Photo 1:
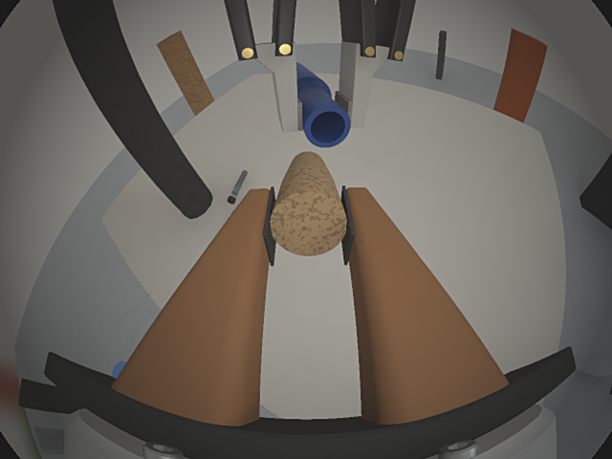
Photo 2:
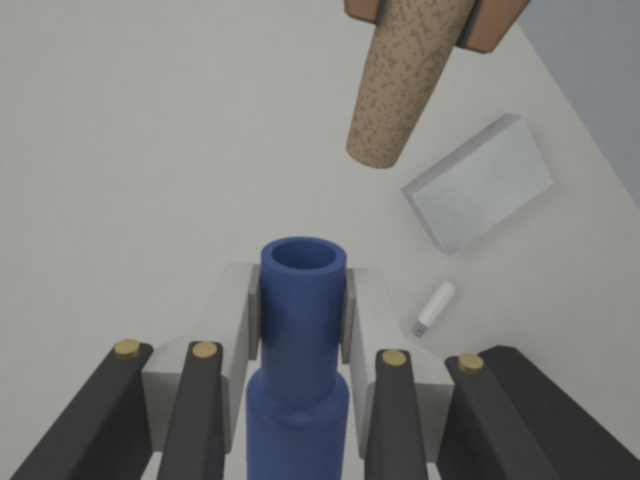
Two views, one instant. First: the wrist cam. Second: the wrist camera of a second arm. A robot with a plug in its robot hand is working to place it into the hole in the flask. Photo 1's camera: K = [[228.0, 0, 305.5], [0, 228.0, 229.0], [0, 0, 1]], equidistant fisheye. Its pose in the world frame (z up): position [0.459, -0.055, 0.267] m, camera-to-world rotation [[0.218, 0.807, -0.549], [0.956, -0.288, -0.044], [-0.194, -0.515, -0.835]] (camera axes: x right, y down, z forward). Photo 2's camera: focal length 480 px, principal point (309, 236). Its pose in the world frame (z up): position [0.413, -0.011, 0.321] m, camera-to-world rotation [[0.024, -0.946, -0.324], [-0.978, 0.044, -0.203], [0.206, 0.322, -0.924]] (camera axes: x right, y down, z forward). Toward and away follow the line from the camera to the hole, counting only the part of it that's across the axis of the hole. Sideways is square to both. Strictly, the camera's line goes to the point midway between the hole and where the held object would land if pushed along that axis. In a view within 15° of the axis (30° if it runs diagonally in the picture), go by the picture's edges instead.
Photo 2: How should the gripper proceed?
Swing the plug's tail end 12 degrees to the left and 16 degrees further from the camera, pivoting on its leading end. Move the plug 15 mm to the left and 5 mm nearer to the camera. Then guide it straight in.
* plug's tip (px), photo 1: (307, 167)
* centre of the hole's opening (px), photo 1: (328, 127)
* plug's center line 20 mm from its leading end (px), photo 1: (308, 189)
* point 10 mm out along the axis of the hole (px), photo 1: (334, 136)
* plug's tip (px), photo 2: (371, 153)
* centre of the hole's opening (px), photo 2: (303, 254)
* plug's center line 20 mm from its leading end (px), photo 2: (399, 77)
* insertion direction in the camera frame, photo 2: [-0.04, 0.91, 0.41]
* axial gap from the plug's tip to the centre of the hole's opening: 27 mm
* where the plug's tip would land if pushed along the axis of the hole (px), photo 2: (361, 250)
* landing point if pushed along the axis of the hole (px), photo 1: (296, 136)
